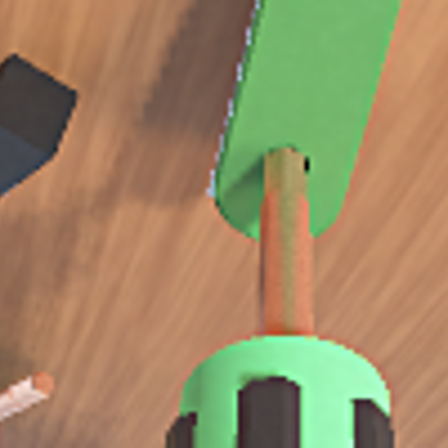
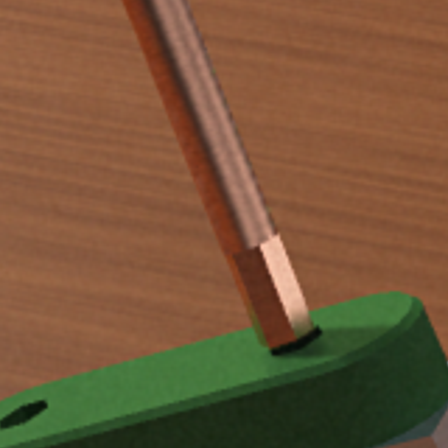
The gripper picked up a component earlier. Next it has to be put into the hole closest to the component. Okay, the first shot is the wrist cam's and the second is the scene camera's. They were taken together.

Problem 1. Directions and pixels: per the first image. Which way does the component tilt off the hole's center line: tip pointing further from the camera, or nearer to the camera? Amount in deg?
nearer, 0.6 deg

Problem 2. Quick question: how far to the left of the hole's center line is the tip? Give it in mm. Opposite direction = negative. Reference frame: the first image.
0

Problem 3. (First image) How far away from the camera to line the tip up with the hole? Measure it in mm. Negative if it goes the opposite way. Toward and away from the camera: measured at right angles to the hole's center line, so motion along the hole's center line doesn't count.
0

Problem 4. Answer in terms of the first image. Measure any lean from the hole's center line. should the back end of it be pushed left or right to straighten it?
left

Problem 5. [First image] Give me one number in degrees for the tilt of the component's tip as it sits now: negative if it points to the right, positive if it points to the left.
+6.4°

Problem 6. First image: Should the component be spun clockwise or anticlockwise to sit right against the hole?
clockwise
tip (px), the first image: (285, 163)
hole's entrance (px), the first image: (286, 165)
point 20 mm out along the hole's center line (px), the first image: (266, 255)
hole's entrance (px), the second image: (296, 341)
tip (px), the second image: (288, 339)
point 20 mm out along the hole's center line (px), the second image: (208, 154)
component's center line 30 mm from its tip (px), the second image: (171, 43)
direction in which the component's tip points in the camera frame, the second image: [0.33, 0.91, 0.26]
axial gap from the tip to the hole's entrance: 0 mm
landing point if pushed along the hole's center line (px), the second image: (290, 343)
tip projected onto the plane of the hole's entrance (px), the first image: (285, 162)

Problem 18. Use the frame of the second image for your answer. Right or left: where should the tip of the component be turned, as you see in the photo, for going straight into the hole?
right

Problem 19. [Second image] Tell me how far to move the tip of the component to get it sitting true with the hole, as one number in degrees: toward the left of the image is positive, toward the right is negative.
-3.4°
